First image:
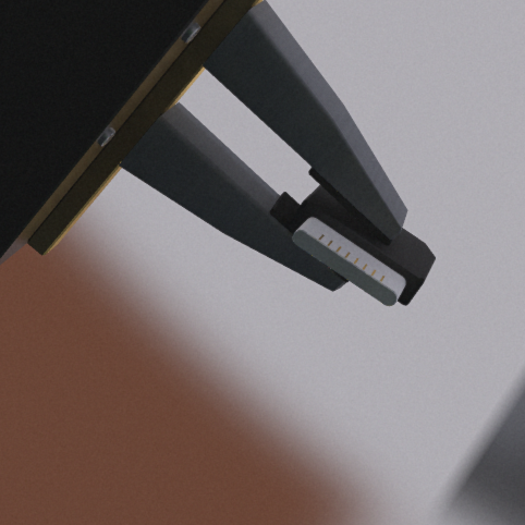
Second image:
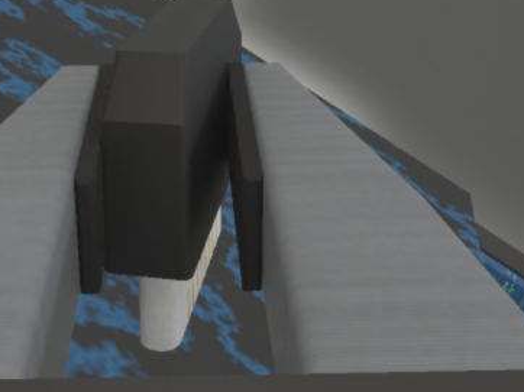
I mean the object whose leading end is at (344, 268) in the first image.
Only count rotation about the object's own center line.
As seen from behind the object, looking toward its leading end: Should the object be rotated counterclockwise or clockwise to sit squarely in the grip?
counterclockwise

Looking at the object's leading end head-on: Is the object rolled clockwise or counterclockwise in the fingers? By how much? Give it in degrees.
counterclockwise, 12°

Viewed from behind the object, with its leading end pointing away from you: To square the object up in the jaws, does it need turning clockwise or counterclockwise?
counterclockwise

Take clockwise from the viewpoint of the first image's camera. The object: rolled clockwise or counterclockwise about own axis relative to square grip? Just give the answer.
counterclockwise
